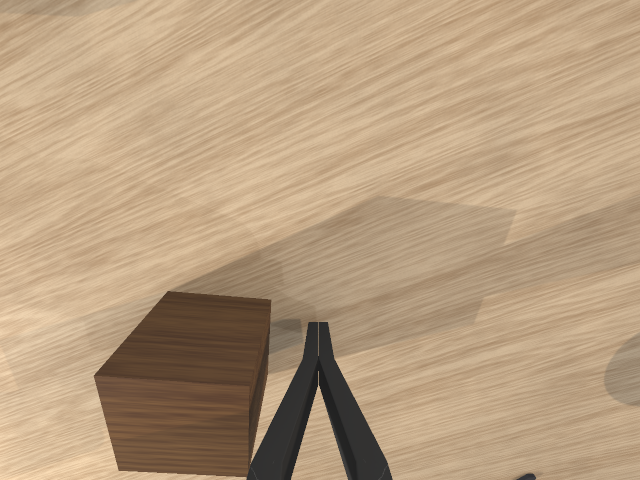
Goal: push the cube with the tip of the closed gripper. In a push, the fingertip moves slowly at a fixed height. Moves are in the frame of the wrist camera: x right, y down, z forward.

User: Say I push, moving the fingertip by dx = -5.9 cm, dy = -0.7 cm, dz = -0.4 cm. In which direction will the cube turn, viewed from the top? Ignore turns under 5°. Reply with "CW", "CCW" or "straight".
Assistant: CCW

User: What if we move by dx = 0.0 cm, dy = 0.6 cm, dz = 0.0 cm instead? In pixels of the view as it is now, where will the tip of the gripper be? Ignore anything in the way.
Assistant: [317, 345]

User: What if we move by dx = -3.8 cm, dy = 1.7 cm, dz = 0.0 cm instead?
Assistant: [246, 365]
